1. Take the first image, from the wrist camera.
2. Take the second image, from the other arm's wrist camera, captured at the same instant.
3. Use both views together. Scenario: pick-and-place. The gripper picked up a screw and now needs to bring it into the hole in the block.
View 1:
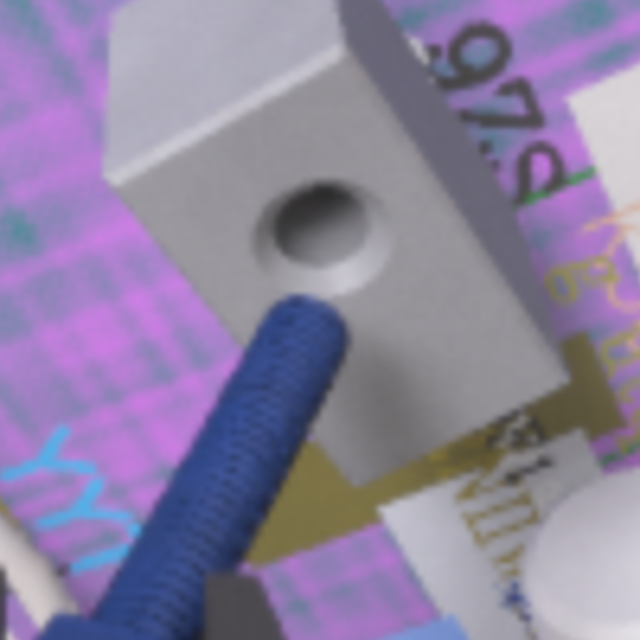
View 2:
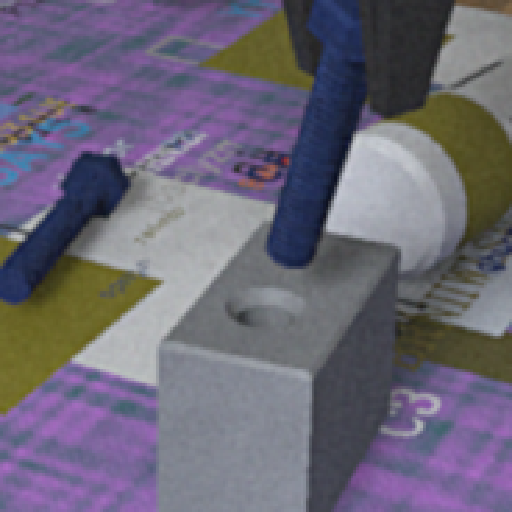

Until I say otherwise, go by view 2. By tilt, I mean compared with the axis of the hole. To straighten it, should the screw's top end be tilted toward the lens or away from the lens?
Away from the lens, 18.3 degrees.

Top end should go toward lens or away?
away

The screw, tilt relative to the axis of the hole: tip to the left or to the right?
left

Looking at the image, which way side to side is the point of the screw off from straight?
Left
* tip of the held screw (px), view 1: [308, 331]
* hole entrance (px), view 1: [323, 239]
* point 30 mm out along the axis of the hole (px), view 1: [356, 466]
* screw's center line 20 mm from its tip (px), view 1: [232, 473]
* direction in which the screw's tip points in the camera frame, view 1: [0.38, -0.42, 0.83]
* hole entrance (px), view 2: [266, 307]
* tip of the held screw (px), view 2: [290, 251]
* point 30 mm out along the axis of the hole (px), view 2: [271, 129]
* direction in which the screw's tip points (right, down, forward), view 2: [-0.21, 0.68, 0.70]
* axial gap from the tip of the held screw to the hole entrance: 10 mm
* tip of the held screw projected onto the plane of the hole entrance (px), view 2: [287, 308]
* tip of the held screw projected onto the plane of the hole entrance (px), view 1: [299, 263]
